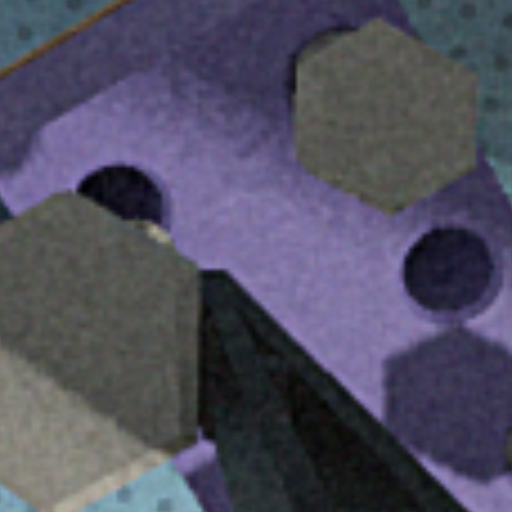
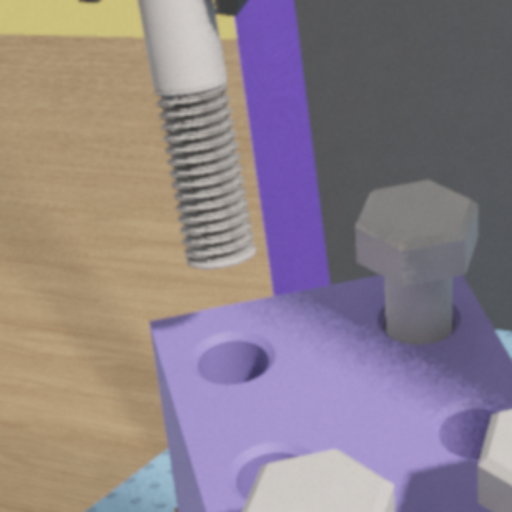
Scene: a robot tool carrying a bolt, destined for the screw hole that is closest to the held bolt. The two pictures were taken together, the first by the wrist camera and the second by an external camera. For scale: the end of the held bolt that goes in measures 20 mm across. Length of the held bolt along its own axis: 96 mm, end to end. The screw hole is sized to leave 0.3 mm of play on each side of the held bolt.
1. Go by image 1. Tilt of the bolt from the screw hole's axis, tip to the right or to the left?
right
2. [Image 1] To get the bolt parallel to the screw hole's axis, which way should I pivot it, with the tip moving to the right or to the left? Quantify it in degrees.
left, 6 degrees
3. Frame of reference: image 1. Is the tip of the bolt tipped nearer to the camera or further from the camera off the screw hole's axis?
further
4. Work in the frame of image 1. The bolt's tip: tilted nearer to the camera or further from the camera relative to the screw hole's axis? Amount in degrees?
further, 18 degrees
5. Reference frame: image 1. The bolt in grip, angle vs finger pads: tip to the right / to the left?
right
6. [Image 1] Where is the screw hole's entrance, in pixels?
[117, 212]
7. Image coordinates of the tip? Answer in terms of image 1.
[131, 270]
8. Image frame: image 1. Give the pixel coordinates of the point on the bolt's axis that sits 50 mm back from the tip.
[101, 304]
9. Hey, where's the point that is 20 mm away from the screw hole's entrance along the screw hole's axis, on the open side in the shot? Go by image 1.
[125, 244]
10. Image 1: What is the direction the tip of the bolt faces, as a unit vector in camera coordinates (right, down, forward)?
[0.16, 0.10, 0.98]
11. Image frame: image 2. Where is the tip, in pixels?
[221, 258]
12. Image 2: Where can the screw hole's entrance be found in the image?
[232, 357]
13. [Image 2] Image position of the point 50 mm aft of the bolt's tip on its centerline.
[189, 78]
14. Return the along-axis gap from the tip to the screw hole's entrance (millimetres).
34.7 mm
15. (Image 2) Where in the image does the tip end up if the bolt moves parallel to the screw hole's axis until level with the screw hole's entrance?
[232, 356]
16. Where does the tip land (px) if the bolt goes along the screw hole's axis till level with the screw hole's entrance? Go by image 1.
[117, 210]
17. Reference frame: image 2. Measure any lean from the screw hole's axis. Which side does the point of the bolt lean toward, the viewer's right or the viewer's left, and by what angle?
The viewer's right, 3°
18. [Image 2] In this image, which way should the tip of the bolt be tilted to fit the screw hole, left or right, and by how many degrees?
Left, 3 degrees
